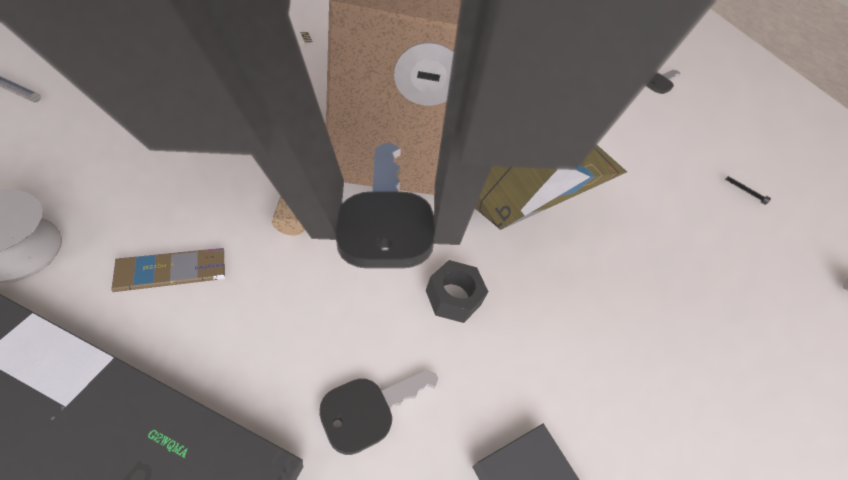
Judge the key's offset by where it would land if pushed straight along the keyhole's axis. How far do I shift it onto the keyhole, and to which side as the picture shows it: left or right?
13.7 mm to the right
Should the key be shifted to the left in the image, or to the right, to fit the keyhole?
It should be shifted to the right.
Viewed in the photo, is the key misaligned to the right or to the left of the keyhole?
Left
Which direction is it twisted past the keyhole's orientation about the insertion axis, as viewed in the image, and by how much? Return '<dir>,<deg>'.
counterclockwise,8
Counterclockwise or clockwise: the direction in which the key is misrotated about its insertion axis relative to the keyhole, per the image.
counterclockwise
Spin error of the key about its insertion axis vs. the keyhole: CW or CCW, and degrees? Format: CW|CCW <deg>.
CCW 8
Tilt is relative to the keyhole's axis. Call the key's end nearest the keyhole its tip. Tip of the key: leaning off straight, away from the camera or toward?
Away
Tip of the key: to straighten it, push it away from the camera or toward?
Toward
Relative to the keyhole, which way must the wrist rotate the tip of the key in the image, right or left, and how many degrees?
Right, 2 degrees
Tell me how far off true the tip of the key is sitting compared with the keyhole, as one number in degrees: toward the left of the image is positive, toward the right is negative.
2°
